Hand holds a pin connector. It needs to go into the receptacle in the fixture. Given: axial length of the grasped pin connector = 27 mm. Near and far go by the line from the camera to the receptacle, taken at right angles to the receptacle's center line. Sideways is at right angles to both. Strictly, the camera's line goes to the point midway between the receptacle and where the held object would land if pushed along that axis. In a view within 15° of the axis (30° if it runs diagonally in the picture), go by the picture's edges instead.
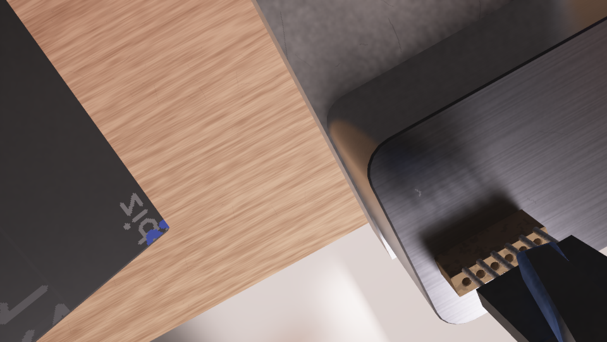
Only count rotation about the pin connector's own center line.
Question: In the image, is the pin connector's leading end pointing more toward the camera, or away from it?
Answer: away

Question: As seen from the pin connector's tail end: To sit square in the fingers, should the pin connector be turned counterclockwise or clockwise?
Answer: clockwise
